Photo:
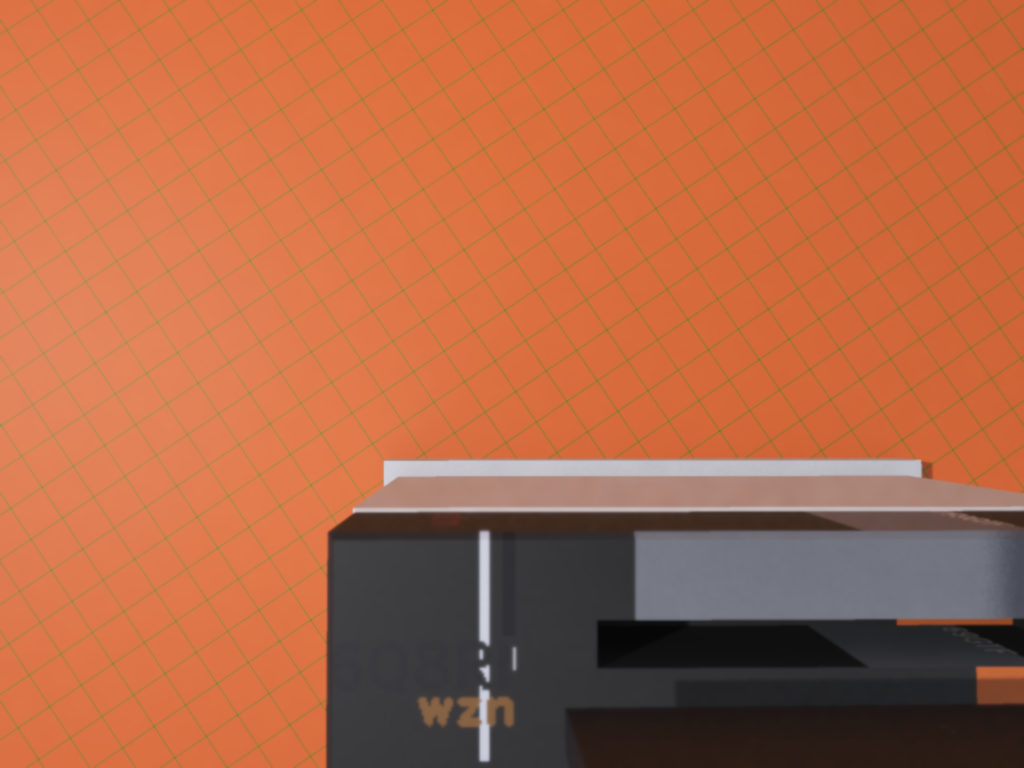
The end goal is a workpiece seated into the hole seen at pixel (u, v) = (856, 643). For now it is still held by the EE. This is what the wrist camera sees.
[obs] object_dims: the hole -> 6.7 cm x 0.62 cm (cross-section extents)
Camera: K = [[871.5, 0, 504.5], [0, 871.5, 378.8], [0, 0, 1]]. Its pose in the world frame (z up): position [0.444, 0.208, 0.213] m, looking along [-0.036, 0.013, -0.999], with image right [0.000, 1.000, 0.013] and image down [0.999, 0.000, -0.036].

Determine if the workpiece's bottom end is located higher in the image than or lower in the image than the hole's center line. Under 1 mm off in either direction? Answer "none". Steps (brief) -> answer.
Leading end at [873, 727], hole at [856, 643]
Gap along the axis ≈ 19.8 mm
Pushed straight in, it lands at [806, 671]
Its miss has a component of 27.5 px toward the bottom of the picture
Scale that way ≈ 7.86 px/mm
Offset = 27.5 / 7.86 = 3.5 mm
=> Lower

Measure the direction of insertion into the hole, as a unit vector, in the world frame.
[0.00, 0.00, -1.00]

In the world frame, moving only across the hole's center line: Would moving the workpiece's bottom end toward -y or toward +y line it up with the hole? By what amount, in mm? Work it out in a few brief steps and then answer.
Move to the right ≈ 6.5 mm, along [0.00, 1.00, 0.00]
Move toward the bottom of the picture ≈ -3.5 mm, along [1.00, 0.00, 0.00]
y: 6.5 × 1.0 + -3.5 × 0.0 = 6.5 mm
=> +y, 6.5 mm

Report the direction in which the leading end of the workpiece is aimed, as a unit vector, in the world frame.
[0.06, -0.02, -1.00]

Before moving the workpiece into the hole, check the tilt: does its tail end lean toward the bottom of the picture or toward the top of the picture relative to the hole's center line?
Up

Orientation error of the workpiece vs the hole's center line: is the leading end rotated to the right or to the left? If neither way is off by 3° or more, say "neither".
neither
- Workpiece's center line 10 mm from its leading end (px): [920, 759]
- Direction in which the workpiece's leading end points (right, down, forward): [-0.03, 0.09, 1.00]
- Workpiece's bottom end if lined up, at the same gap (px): [934, 693]
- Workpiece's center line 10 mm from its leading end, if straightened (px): [919, 765]
